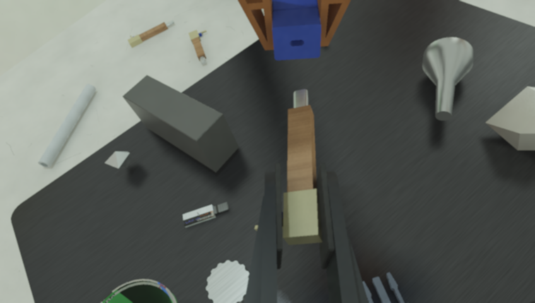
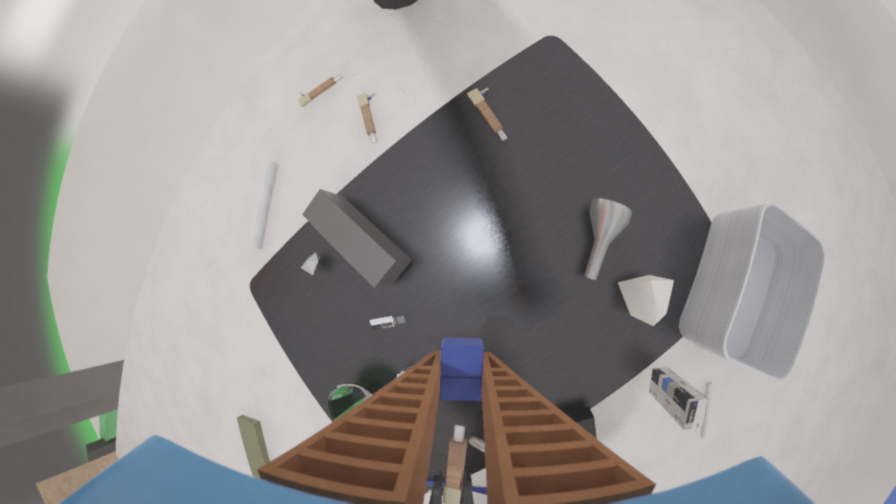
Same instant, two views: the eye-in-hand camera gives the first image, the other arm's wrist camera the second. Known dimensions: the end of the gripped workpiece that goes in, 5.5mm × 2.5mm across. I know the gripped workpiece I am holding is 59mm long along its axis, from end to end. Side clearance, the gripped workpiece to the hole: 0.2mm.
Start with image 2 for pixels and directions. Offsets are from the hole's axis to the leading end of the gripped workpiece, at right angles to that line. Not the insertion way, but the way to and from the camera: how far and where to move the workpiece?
6.6 mm closer to the camera

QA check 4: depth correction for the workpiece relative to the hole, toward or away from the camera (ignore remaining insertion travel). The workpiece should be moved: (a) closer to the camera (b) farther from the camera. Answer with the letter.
a

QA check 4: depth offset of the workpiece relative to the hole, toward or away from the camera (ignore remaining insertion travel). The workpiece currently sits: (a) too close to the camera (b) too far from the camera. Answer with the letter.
b

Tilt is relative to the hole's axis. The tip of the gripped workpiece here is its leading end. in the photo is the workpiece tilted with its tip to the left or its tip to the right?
right

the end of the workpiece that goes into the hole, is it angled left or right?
right

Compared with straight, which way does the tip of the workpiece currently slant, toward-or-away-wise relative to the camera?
Toward the camera

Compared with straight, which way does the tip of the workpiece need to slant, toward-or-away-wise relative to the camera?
Away from the camera

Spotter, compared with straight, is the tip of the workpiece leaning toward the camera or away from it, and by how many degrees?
Toward the camera, 2°
